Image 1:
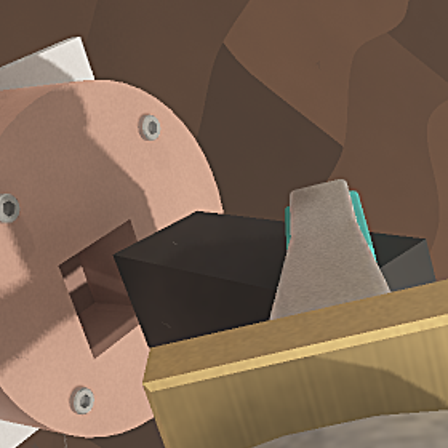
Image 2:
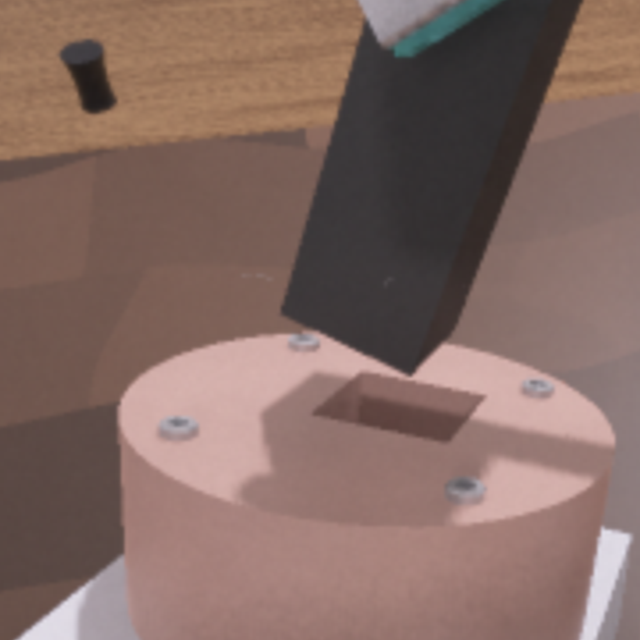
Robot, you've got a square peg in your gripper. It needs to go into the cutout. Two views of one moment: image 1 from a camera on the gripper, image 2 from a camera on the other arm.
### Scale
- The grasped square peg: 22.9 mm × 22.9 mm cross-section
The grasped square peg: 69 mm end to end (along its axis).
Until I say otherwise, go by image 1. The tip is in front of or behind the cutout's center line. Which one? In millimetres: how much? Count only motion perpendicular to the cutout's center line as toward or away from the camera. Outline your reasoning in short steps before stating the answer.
Image 1: tip at [172, 279], cutout at [112, 288]
Image 2: tip at [371, 322], cutout at [402, 404]
Let g be the gap along the axis, d the offset away from image 1's camera, and s the offset downward in image 1
s ≈ -3.0 mm
In image 1 it looks 13.1 mm out along the axis: 0.69 g + 0.72 d + 0.01 s = 13.1
In image 2 it looks 12.9 mm out along the axis: 0.93 g + 0.28 d + 0.25 s = 12.9
Solving: g = 12.9 mm, d = 5.9 mm
Final answer: behind, 5.9 mm

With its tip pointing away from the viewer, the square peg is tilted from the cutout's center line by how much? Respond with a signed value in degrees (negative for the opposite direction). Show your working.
Tip at [172, 279]
30 mm back along its center line: [253, 297]
If it were straight, that would be at [281, 285]
The difference has a component of 23.2 px toward the viewer
At about 3.0 px/mm, that's 23.2 / 3.0 = 7.7 mm
Its back end leans asin(7.7 / 30) = 15° that way, so its tip points away from the viewer
Final answer: 15

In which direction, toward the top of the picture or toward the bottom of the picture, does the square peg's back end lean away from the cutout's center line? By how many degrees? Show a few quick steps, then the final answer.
Tip at [172, 279]
30 mm back along its center line: [253, 297]
If it were straight, that would be at [281, 285]
The difference has a component of 14.1 px toward the bottom of the picture
At about 4.99 px/mm, that's 14.1 / 4.99 = 2.8 mm
Its back end leans asin(2.8 / 30) = 5° that way, so its tip points toward the top of the picture
Final answer: down, 5°
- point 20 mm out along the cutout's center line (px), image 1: [177, 293]
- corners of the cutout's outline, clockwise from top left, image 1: [58, 265], [130, 218], [160, 308], [94, 359]
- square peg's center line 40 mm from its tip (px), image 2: [452, 84]
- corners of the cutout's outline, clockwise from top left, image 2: [309, 414], [362, 370], [487, 395], [448, 443]
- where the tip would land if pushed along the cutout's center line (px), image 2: [366, 396]
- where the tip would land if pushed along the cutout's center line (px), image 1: [131, 276]
